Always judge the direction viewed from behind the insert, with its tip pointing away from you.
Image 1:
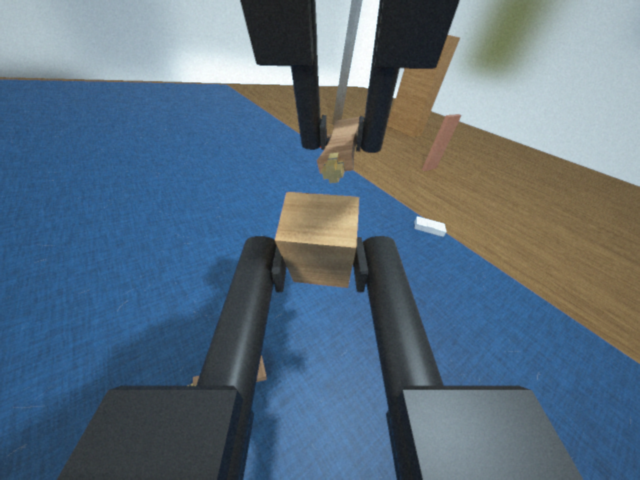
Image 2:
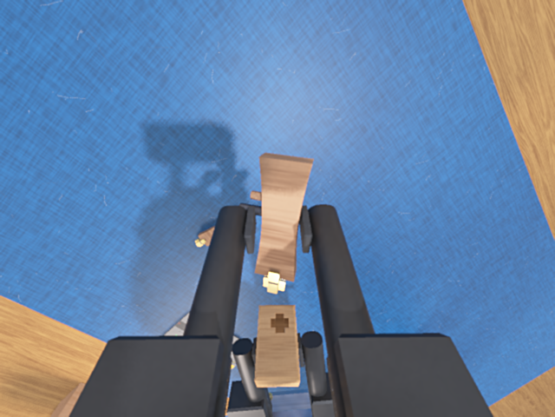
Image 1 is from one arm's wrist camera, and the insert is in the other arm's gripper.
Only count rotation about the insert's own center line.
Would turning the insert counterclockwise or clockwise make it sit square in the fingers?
Counterclockwise
